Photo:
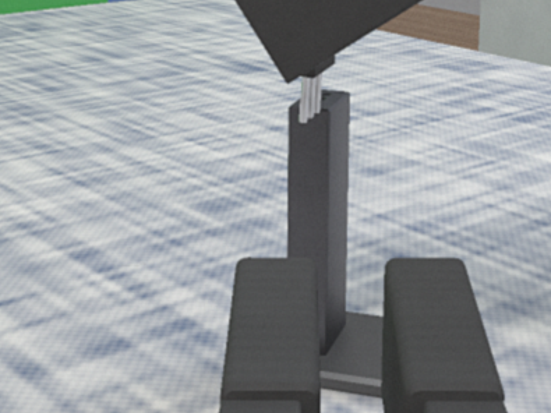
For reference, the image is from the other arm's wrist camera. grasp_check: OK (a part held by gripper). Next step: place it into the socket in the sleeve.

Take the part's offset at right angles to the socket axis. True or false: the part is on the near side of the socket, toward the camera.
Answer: True
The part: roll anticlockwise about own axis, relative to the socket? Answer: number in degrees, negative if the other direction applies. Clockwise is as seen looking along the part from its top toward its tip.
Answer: -2
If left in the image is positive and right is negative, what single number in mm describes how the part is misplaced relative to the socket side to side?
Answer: +1.8 mm
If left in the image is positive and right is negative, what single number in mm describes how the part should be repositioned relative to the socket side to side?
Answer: -1.8 mm
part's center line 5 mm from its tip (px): (311, 88)
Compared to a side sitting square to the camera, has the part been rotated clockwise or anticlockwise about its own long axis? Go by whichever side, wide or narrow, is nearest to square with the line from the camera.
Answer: clockwise
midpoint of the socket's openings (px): (320, 98)
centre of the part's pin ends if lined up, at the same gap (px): (320, 97)
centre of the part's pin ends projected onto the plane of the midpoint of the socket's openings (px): (309, 117)
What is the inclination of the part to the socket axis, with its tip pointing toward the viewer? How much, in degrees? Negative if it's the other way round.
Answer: -1
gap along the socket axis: 0.2 mm
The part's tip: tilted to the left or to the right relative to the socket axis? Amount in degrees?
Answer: left, 3°
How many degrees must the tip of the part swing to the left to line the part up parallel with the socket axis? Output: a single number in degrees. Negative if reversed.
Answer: -3
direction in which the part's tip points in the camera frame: [-0.06, 0.97, 0.25]
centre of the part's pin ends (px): (309, 116)
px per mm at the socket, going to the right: 5.4
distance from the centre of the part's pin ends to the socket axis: 14.2 mm
